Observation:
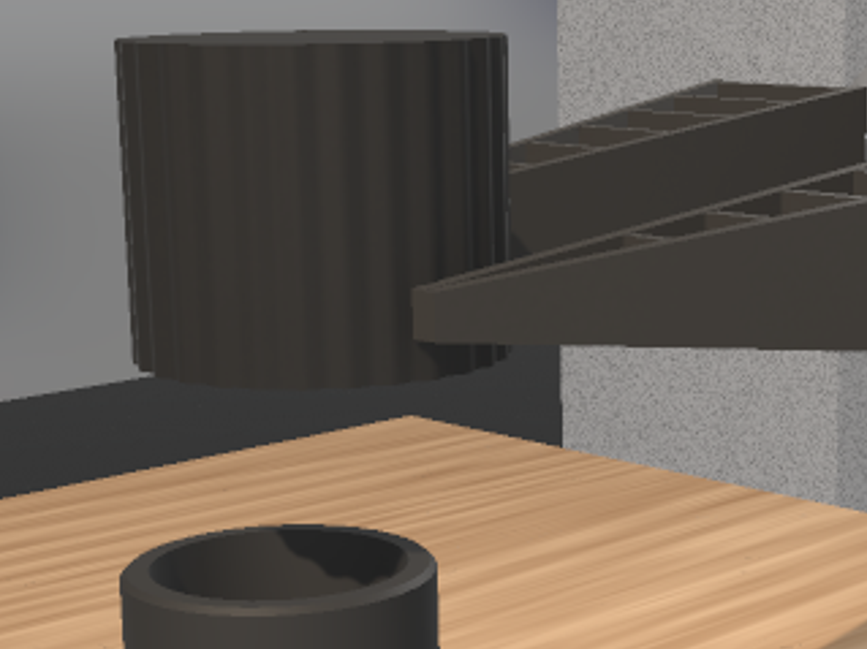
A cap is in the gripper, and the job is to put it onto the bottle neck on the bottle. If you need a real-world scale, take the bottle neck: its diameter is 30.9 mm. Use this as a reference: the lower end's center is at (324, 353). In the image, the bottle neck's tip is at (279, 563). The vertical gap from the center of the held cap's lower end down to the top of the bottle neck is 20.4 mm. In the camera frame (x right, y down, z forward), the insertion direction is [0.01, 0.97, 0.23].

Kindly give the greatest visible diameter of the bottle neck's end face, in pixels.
305 px
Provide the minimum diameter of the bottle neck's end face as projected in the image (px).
82 px
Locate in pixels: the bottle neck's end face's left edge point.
(126, 570)
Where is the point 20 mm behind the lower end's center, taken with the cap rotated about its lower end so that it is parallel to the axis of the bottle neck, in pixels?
(316, 146)
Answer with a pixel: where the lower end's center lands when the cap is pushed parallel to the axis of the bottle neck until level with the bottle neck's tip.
(332, 555)
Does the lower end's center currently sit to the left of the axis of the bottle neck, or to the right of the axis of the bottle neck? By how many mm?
Right, 5 mm
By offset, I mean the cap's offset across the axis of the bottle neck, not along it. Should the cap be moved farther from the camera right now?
No
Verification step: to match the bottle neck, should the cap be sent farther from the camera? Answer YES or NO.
NO
